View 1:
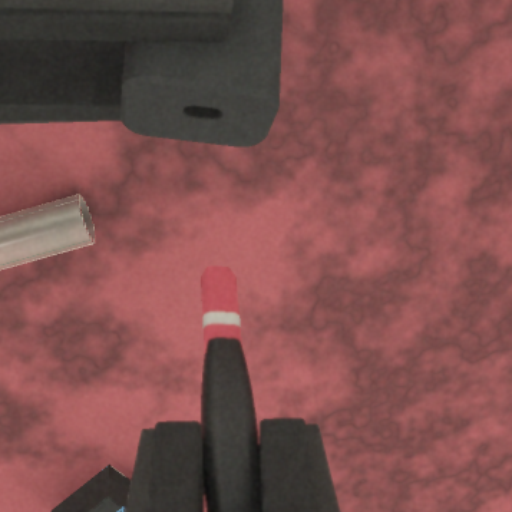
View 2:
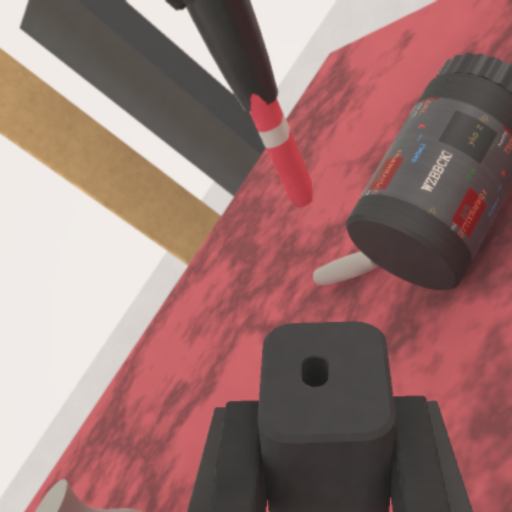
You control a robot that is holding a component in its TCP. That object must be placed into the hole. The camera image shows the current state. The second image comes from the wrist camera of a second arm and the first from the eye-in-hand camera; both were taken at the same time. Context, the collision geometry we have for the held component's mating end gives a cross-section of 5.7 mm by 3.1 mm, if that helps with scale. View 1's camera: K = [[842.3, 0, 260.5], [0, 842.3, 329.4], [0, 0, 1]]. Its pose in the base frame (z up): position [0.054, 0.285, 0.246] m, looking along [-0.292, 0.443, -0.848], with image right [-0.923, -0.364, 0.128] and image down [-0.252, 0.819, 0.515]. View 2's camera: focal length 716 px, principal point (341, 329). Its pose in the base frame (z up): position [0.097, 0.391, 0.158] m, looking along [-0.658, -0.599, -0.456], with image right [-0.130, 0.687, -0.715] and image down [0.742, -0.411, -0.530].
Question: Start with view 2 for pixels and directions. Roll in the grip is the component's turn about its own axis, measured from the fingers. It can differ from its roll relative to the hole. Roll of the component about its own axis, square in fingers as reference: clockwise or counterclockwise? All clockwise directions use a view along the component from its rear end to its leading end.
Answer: clockwise
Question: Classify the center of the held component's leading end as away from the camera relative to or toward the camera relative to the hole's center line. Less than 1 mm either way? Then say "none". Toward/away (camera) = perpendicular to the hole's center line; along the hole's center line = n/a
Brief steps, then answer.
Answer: View 2: leading end at (304, 199), hole at (315, 370)
View 1: leading end at (218, 270), hole at (202, 113)
Let g be the gap along the axis, d the offset away from view 2's camera, and s the offset to the right in view 2
s ≈ -0.4 mm
In view 2 it looks 22.3 mm out along the axis: 0.72 g + 0.69 d = 22.3
In view 1 it looks 3.9 mm across the axis (right is positive): 1.0 d - 0.07 s = 3.9
Solving: g = 27.3 mm, d = 3.9 mm
Final answer: away
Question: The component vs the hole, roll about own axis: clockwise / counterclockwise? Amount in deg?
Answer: clockwise, 1°
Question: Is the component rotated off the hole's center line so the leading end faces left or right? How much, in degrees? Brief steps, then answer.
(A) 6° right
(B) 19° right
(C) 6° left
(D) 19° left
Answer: Leading end at (304, 199)
20 mm back along its center line: (239, 50)
If it were straight, that would be at (297, 42)
The difference has a component of 58.8 px left
At about 8.86 px/mm, that's 58.8 / 8.86 = 6.6 mm
Its rear end leans asin(6.6 / 20) = 19° that way, so its leading end points right
Final answer: B
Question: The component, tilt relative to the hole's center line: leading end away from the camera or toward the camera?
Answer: toward
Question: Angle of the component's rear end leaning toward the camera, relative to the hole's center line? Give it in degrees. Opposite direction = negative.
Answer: -4
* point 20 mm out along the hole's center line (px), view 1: (195, 226)
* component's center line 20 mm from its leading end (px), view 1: (225, 380)
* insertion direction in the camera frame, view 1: [0.04, -0.97, 0.25]
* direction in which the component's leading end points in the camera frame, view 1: [-0.08, -0.84, 0.54]
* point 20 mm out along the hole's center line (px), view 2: (310, 261)
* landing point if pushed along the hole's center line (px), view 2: (311, 353)
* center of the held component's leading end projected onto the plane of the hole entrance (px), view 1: (226, 114)
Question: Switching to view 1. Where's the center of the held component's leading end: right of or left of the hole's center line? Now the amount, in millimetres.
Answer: right, 3.9 mm
